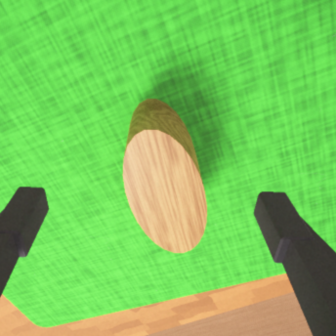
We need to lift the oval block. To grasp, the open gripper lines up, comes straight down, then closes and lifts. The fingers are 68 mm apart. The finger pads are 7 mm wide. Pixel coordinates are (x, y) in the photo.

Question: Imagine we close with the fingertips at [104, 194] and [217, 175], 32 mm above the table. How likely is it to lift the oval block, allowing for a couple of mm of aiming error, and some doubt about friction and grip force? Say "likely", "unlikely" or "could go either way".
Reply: likely
